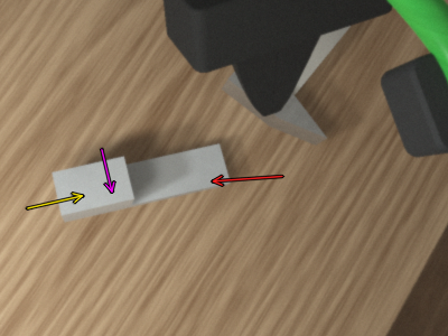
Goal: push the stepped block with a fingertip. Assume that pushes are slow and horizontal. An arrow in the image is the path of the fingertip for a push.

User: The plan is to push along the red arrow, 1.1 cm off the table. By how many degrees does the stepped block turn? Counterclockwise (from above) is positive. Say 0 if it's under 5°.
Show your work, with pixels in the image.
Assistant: The push goes from (282, 176) to (213, 181).
In the image, it goes mostly left.
The center of mass is at (118, 186).
The push's line passes through the center of mass.
Pushing left, through the center of mass, slides it with almost no turn.
Answer: 0
